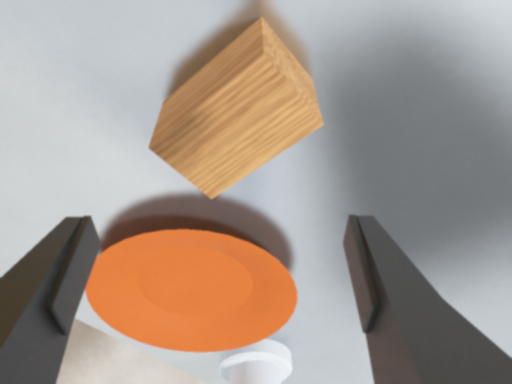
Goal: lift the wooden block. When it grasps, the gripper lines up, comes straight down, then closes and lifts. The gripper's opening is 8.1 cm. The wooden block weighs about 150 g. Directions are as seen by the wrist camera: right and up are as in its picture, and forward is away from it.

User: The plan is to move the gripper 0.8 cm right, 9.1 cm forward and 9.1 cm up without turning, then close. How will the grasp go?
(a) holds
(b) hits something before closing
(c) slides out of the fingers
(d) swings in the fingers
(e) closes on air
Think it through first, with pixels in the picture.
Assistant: Open fingertips: (176, 48) and (323, 48)
Their height above the table: 2.7 cm
Way in: clear.
The fingers overlap it by 2.7 cm from their tips.
They meet a corner or a slope.
That's too steep for friction to hold.
Answer: c
